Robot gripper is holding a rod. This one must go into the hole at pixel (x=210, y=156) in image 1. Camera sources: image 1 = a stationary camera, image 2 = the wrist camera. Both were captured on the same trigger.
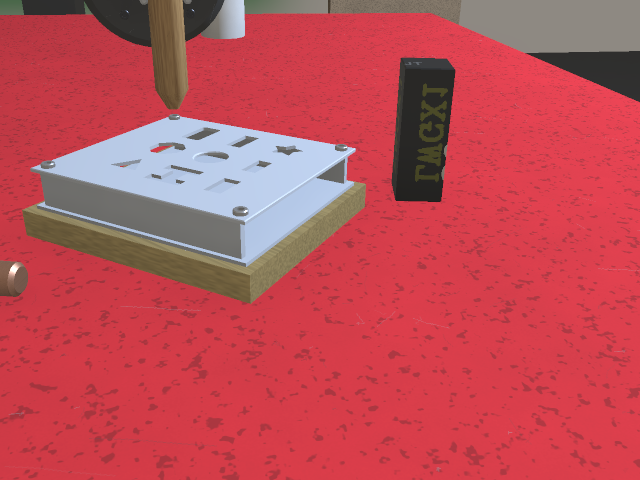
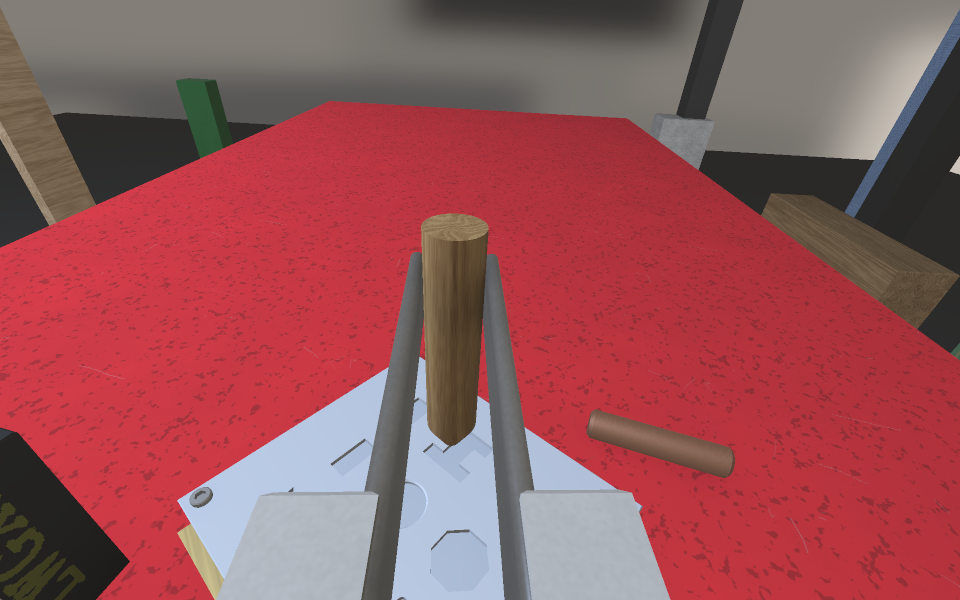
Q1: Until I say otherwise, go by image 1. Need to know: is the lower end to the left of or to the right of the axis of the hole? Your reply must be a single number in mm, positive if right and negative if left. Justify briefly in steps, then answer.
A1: Lower end at (173, 108), hole at (210, 156)
Gap along the axis ≈ 26.0 mm
Pushed straight in, it lands at (177, 162)
Its miss has a component of 33.4 px left
Scale that way ≈ 2.15 px/mm
Offset = 33.4 / 2.15 = 15.5 mm
Final answer: -15.5

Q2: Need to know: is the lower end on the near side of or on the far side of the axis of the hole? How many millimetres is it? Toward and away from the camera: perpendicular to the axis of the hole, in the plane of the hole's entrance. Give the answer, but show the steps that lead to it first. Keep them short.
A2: Image 1: lower end at (173, 108), hole at (210, 156)
Image 2: lower end at (451, 438), hole at (401, 502)
Let g be the gap along the axis, d the offset away from image 1's camera, and s the offset to the right in image 1
s ≈ -15.5 mm
In image 1 it looks 22.3 mm out along the axis: 0.94 g + 0.33 d + 0.01 s = 22.3
In image 2 it looks 14.9 mm out along the axis: 0.51 g - 0.82 d + 0.24 s = 14.9
Solving: g = 26.2 mm, d = -6.4 mm
Final answer: 6.4 mm to the near side
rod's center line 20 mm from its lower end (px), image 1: (169, 63)
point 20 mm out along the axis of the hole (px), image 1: (208, 116)
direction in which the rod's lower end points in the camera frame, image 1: [-0.02, 0.90, 0.44]
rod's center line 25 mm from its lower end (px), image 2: (452, 379)
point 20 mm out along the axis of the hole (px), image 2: (398, 465)
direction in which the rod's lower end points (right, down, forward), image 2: [-0.05, 0.83, 0.56]
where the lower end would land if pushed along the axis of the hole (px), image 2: (450, 487)
